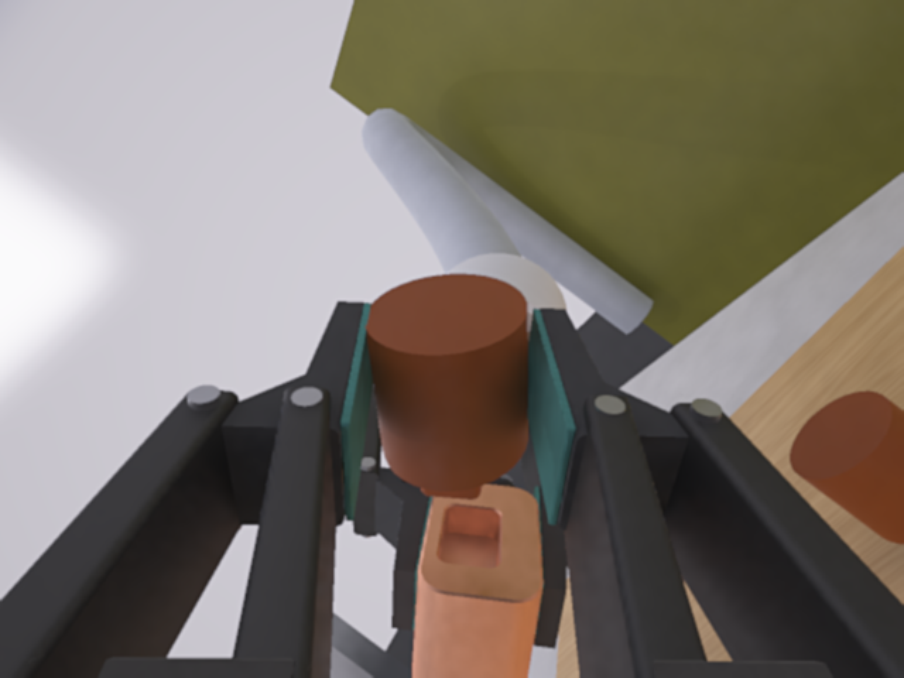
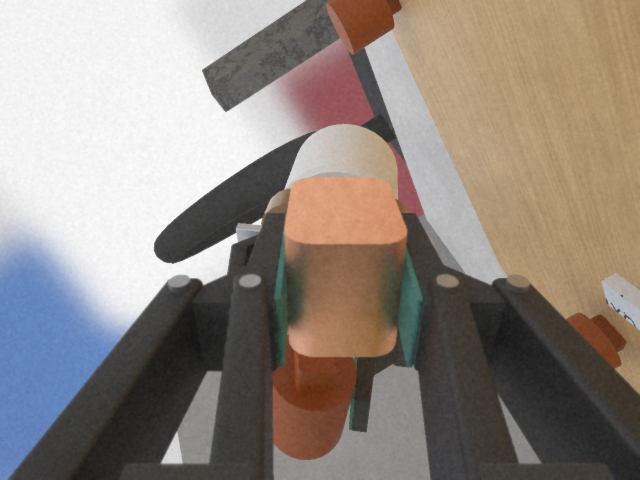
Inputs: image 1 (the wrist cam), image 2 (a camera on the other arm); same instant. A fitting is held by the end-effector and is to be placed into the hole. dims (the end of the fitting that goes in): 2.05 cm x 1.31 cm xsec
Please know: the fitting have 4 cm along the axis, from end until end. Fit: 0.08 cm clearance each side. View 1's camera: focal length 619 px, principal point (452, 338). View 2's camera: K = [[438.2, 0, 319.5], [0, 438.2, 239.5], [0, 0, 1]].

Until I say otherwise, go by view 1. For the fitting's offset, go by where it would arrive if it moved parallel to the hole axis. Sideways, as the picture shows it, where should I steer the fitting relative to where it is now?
Further right
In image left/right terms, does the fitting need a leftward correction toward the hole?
No
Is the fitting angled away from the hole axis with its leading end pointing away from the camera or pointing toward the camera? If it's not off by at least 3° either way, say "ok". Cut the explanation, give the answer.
away
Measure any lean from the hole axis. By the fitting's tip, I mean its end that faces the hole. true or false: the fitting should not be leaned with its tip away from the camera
true
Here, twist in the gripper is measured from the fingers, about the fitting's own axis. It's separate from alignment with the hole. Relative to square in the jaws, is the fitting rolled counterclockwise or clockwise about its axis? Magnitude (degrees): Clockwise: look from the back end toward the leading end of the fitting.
clockwise, 12°
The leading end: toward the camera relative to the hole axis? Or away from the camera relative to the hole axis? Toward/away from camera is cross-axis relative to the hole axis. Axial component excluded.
toward
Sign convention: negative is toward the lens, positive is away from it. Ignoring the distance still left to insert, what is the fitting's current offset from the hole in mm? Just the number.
-7.9
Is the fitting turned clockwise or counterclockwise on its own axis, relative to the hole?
clockwise
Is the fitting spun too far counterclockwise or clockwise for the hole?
Clockwise
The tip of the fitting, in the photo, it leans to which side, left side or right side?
right
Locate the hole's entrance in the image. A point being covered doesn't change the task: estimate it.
(471, 533)
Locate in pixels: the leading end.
(457, 467)
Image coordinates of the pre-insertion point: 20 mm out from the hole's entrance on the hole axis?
(477, 466)
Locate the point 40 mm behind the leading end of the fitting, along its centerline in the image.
(446, 309)
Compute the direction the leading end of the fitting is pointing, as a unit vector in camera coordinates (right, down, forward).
[0.06, 0.87, 0.48]
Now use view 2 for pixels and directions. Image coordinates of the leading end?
(315, 349)
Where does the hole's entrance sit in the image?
(329, 306)
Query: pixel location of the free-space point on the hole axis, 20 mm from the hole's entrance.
(329, 356)
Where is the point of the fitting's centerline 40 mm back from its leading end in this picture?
(304, 415)
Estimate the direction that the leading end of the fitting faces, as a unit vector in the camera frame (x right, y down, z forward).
[0.12, -0.81, -0.58]
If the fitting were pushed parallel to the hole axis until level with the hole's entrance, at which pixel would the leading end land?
(315, 291)
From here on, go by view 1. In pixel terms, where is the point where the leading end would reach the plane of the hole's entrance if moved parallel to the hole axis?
(450, 553)
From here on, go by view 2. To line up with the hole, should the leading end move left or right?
right
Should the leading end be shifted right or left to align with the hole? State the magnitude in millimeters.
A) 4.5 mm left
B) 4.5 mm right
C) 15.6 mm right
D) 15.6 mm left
B
